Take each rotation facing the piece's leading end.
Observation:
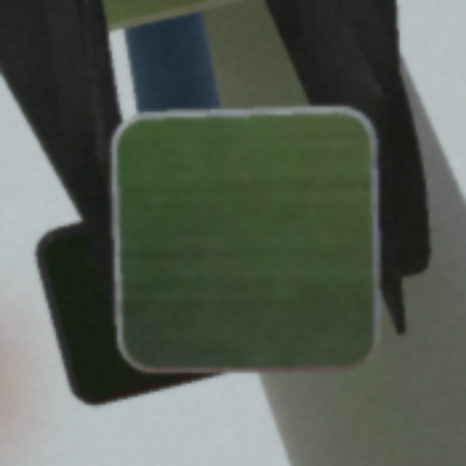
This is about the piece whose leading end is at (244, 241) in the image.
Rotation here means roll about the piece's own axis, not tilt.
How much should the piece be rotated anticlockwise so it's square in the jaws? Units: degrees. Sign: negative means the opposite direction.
11
